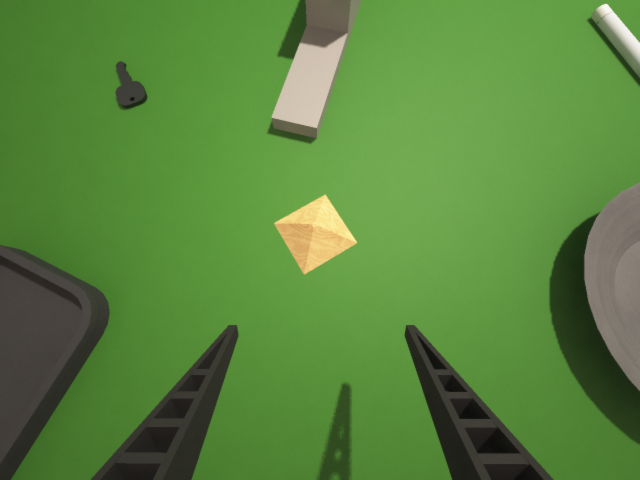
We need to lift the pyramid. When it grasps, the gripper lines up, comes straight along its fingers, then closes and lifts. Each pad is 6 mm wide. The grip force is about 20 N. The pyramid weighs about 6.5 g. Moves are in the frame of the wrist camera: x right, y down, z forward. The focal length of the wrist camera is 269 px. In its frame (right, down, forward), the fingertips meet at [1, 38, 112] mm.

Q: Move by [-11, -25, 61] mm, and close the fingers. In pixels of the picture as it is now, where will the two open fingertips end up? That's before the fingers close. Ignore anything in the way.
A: [250, 260] and [358, 259]

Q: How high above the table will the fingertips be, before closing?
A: 5 mm

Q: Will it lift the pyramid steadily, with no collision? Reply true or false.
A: false

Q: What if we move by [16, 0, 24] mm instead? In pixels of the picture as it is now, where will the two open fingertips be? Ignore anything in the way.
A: [284, 314] and [422, 314]

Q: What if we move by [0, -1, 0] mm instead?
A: [237, 328] and [405, 328]

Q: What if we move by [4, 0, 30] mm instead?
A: [263, 311] and [395, 311]

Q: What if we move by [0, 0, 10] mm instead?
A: [244, 323] and [398, 323]

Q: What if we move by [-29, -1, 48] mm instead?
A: [214, 302] and [331, 302]

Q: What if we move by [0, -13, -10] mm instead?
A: [229, 306] and [413, 306]

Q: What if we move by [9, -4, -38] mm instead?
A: [230, 360] and [482, 360]

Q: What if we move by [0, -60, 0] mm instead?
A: [237, 186] and [405, 186]
